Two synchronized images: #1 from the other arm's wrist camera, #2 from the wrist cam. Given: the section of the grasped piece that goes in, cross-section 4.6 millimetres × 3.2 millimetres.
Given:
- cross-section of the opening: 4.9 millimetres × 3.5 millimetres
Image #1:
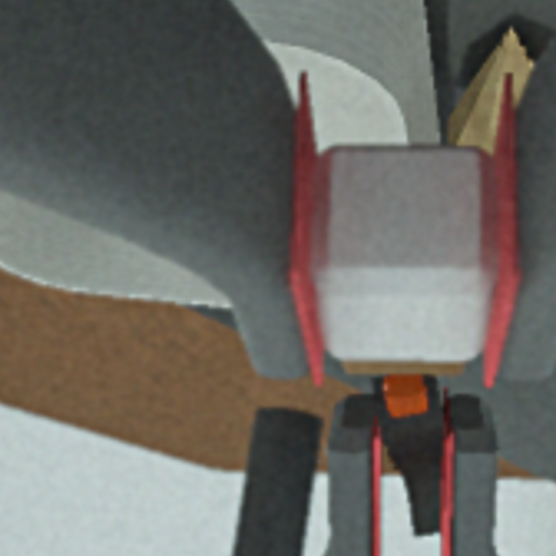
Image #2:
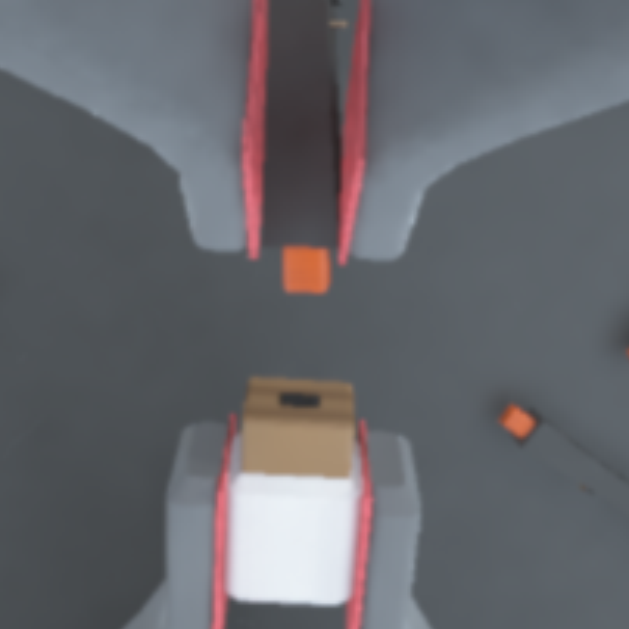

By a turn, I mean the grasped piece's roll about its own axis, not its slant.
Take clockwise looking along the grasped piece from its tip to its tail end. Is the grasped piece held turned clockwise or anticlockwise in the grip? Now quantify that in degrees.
8° anticlockwise
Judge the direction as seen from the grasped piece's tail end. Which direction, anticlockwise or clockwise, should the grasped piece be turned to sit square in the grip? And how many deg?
8° anticlockwise
